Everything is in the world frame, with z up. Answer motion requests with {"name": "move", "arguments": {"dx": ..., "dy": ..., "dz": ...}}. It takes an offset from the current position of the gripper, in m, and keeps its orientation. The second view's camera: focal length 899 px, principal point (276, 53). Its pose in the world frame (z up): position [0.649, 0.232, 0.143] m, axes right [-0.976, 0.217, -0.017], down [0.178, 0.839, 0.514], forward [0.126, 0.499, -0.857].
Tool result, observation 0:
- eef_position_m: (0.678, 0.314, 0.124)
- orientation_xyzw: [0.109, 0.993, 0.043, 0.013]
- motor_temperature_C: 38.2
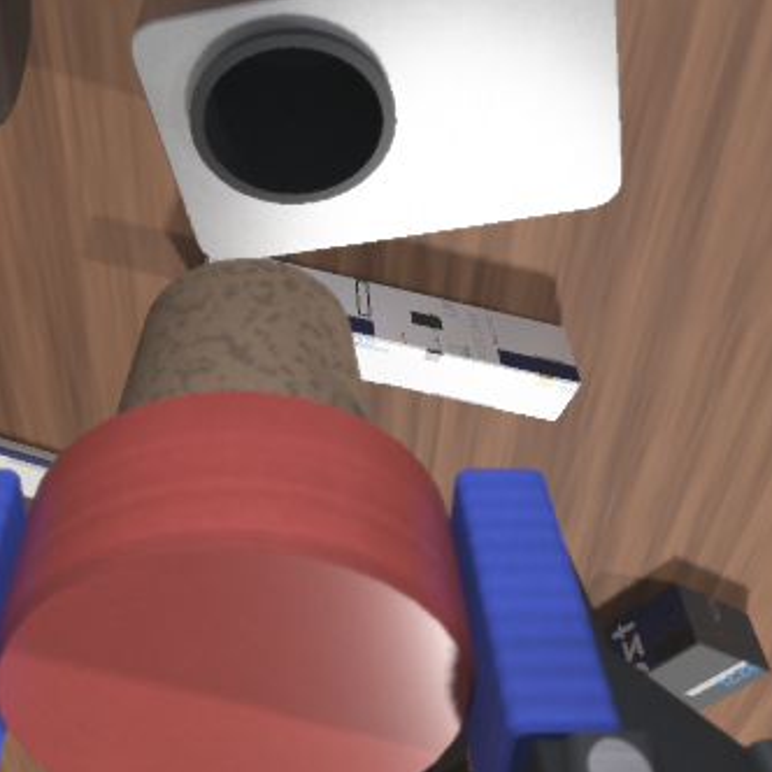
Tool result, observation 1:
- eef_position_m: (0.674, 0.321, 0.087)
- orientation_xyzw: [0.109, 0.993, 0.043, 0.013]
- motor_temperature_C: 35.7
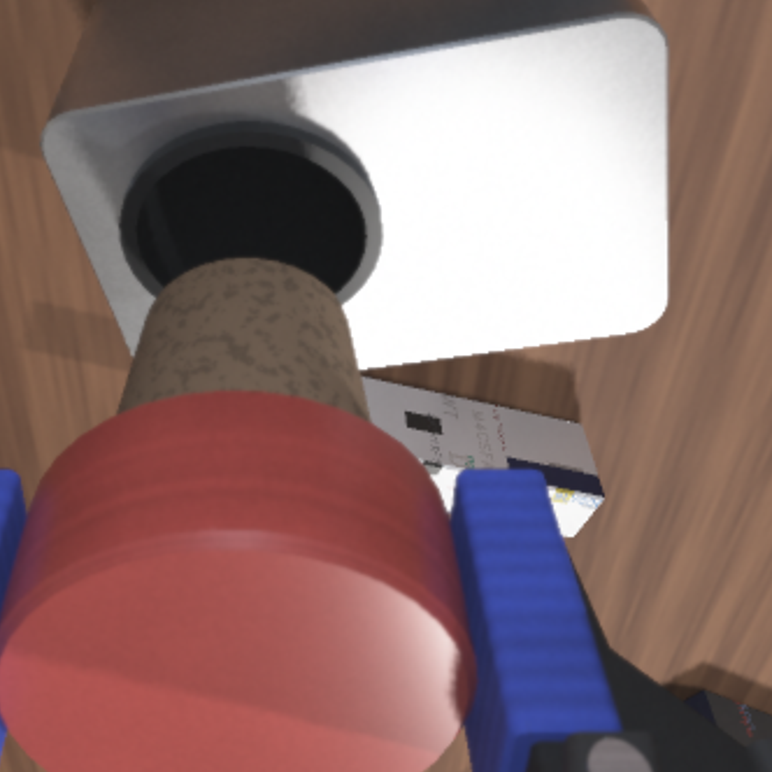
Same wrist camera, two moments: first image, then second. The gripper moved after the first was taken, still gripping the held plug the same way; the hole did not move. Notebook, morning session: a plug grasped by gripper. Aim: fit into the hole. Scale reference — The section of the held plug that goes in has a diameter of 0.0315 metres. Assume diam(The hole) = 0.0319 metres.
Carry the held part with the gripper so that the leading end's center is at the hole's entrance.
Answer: {"name": "move", "arguments": {"dx": -0.002, "dy": -0.009, "dz": -0.010}}
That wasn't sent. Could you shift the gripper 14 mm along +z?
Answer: {"name": "move", "arguments": {"dx": 0.000, "dy": 0.000, "dz": 0.014}}
